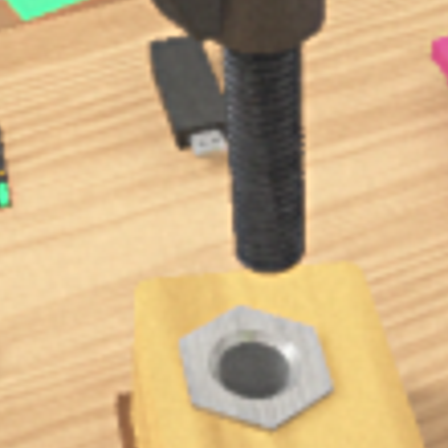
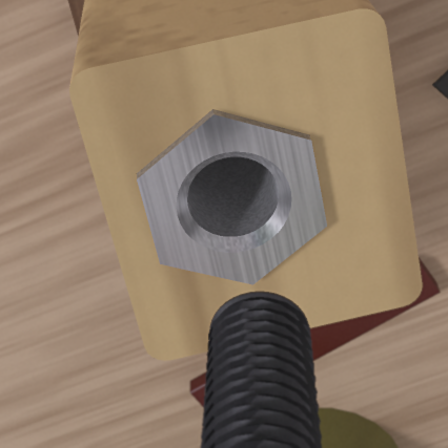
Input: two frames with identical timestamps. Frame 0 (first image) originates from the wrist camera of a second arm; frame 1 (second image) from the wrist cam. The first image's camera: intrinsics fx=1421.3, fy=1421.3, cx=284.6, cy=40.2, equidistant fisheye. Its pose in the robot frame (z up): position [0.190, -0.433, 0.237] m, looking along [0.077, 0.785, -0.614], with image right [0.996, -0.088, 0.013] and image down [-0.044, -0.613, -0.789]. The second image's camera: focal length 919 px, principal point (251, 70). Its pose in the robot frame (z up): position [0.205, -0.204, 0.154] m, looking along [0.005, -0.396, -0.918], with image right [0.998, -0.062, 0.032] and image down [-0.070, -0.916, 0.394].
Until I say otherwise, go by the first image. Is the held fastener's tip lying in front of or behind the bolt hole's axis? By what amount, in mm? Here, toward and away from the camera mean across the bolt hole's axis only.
0.0 mm
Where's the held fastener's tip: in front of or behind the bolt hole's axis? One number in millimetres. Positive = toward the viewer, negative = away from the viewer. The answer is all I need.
0.0
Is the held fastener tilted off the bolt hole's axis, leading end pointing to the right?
Yes
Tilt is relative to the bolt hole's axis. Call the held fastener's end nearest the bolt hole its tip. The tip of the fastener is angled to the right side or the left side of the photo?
It is angled to the right side.
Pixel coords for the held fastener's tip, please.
(269, 251)
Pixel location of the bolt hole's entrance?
(255, 364)
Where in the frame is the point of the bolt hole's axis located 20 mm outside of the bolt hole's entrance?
(264, 287)
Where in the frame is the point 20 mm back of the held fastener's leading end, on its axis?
(266, 158)
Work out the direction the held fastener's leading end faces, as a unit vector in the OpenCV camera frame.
[0.02, 0.81, 0.59]
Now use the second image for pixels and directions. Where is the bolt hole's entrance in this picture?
(234, 203)
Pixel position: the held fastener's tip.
(259, 331)
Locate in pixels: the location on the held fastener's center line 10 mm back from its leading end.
(260, 391)
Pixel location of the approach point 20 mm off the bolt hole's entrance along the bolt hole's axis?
(250, 285)
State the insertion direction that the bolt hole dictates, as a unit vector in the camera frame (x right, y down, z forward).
[-0.11, -0.38, 0.92]
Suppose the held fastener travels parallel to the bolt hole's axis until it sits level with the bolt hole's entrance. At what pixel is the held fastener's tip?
(234, 203)
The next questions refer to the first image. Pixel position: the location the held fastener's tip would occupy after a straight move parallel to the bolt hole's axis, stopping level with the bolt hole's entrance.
(255, 364)
